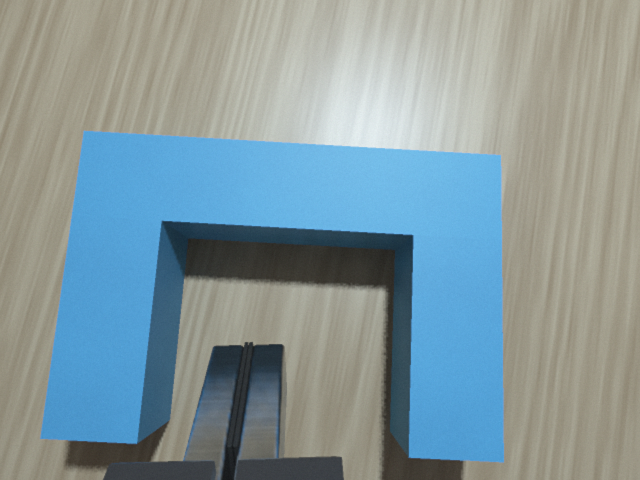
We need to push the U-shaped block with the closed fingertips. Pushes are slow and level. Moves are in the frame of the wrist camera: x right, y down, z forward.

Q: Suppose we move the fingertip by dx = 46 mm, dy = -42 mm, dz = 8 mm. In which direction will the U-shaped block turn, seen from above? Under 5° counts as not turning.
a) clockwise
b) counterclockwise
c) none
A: b
